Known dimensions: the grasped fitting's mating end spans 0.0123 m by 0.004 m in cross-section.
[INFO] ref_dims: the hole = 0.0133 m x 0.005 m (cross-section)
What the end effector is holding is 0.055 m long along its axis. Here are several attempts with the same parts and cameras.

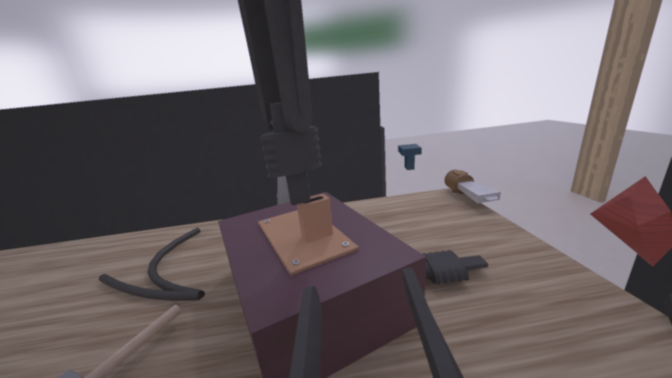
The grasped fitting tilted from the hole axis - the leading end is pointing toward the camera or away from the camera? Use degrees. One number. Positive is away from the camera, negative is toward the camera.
0

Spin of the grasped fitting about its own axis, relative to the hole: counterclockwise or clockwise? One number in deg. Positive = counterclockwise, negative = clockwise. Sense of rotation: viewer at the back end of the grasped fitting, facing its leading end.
1

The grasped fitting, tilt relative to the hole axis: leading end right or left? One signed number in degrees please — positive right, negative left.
0

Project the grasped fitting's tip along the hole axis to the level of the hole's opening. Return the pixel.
(300, 203)

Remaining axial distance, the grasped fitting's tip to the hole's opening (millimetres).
1 mm

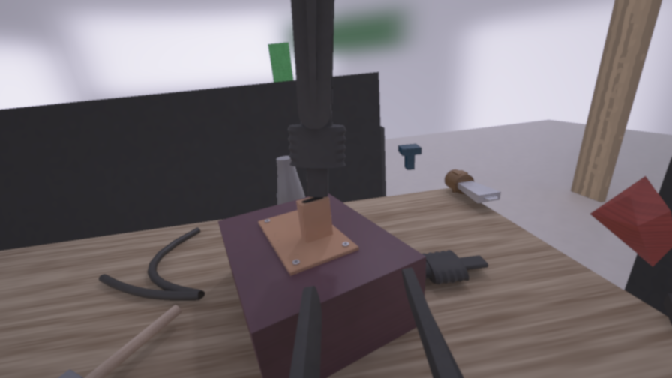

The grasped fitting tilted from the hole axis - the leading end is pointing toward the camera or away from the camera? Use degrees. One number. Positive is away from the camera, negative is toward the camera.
1

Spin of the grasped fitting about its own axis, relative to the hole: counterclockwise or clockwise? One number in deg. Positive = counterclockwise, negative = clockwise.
-30

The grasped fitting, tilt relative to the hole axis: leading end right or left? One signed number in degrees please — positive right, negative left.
-5

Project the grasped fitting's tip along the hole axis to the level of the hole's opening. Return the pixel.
(318, 197)

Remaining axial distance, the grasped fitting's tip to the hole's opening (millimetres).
1 mm

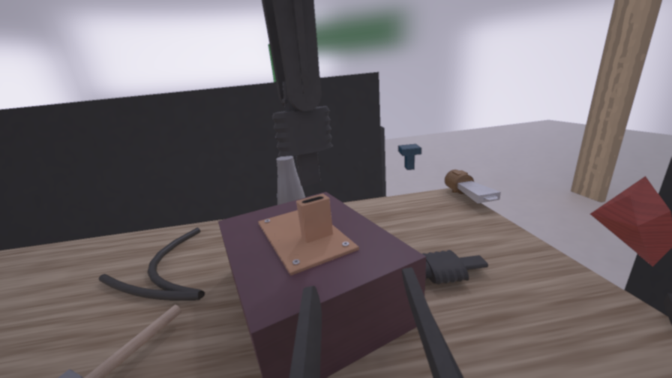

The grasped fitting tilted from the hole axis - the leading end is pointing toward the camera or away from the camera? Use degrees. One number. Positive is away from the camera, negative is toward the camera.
0

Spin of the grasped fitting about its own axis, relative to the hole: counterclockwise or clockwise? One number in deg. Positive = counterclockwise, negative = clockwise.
0

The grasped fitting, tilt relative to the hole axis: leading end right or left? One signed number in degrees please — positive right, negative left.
0

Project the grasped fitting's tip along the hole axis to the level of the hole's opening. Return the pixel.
(312, 199)

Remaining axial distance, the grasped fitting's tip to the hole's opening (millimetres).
10 mm

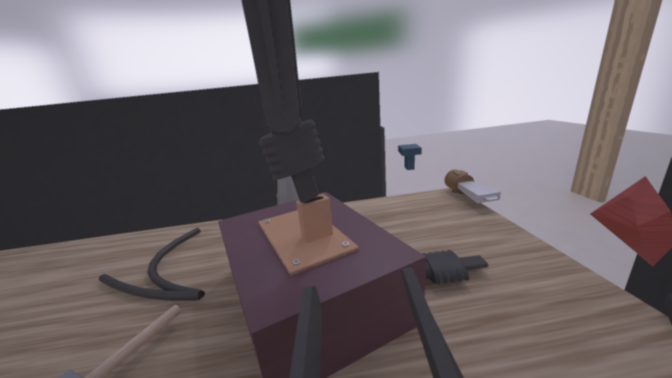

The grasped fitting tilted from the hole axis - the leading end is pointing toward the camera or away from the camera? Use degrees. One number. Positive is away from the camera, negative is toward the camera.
3

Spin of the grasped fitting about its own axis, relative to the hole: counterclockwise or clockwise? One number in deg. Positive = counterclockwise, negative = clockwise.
5

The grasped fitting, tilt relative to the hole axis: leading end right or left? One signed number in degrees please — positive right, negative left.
10

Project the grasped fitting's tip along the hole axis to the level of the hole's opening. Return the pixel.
(310, 202)

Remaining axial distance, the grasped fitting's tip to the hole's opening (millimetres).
3 mm

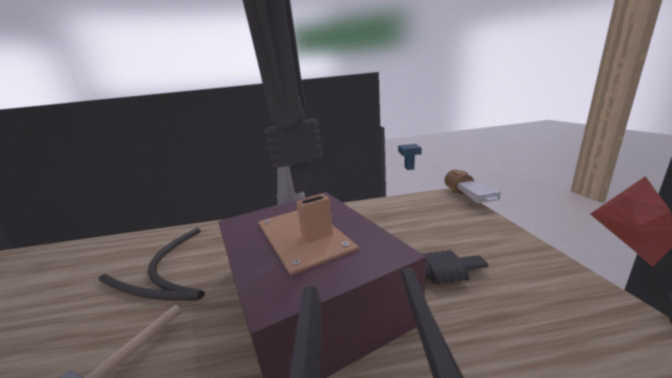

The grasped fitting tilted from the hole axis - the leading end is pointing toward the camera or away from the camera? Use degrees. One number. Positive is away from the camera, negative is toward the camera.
0

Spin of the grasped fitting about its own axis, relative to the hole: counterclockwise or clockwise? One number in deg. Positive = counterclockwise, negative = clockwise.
-1

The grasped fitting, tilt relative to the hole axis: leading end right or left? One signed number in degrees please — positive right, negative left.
3

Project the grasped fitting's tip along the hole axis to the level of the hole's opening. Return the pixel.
(304, 193)

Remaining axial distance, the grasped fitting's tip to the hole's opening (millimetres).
2 mm
